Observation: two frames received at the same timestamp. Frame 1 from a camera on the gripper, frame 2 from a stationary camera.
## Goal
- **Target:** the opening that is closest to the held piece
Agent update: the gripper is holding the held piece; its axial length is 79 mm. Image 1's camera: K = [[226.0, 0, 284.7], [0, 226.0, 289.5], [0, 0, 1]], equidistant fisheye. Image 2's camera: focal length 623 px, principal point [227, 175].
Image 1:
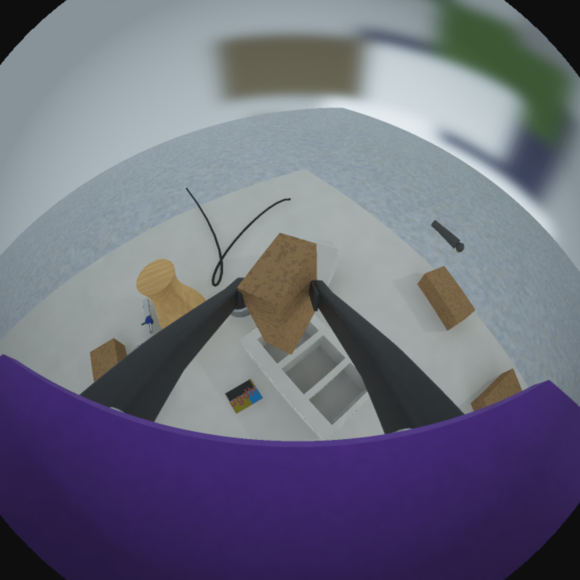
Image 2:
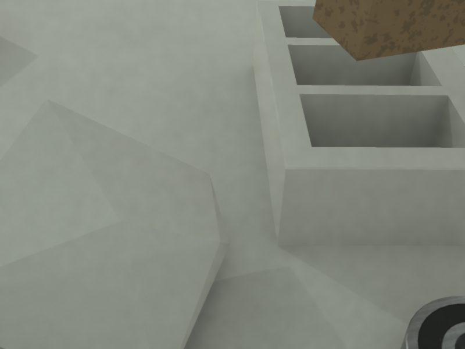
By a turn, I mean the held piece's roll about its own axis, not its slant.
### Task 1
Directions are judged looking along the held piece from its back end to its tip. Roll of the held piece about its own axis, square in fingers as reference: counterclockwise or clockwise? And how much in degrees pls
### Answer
28 deg clockwise
